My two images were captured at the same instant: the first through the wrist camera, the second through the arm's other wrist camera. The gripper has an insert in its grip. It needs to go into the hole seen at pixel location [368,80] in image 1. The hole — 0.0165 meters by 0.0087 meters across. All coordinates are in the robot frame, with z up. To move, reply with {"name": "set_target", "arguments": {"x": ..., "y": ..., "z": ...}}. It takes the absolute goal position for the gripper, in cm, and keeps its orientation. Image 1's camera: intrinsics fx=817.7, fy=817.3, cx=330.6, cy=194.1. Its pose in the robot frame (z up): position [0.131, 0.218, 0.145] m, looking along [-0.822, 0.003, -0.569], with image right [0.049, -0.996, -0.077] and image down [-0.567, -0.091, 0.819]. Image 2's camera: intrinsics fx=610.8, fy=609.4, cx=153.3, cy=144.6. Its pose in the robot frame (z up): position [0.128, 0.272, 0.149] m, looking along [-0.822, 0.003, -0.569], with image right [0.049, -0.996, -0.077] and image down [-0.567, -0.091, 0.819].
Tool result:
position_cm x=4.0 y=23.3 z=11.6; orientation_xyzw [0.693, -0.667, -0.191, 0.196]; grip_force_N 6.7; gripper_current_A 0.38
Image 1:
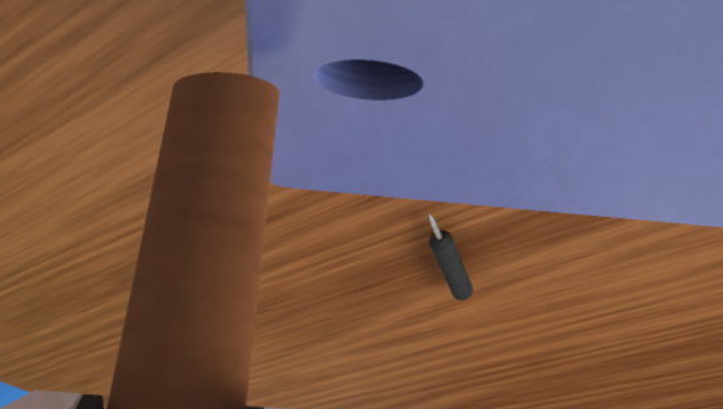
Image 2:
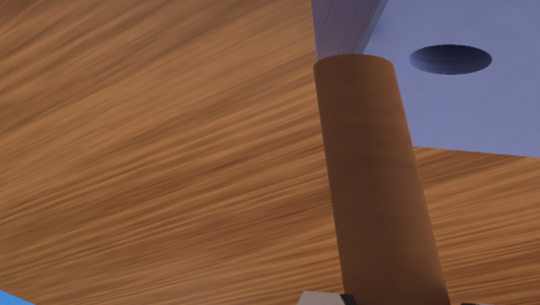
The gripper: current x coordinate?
4.0 cm
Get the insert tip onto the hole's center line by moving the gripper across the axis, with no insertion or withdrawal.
{"name": "set_target", "arguments": {"x": 3.9, "y": 21.2, "z": 11.6}}
